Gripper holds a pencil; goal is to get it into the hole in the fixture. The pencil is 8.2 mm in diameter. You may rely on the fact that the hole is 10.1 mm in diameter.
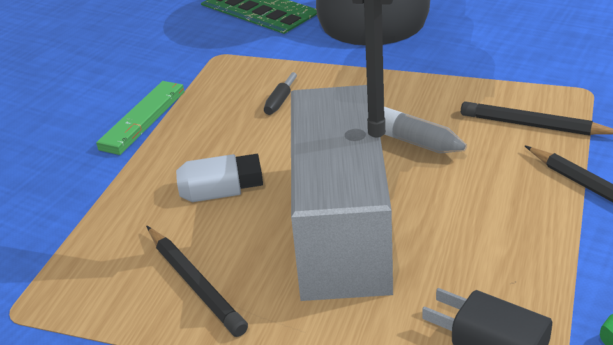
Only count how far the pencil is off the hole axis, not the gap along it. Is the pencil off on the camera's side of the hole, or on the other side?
the camera's side

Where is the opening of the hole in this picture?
(355, 134)

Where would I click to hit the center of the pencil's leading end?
(376, 133)

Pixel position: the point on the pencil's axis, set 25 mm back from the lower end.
(375, 87)

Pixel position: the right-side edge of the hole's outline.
(365, 134)

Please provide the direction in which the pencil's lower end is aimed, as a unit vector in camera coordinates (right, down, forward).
[0.07, 0.80, 0.60]

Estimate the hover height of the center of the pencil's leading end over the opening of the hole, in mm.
1.3 mm

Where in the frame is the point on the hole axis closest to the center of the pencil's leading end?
(355, 132)

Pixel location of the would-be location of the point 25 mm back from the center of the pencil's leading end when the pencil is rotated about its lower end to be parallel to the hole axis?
(375, 87)

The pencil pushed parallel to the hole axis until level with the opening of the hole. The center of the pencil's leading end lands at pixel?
(376, 136)
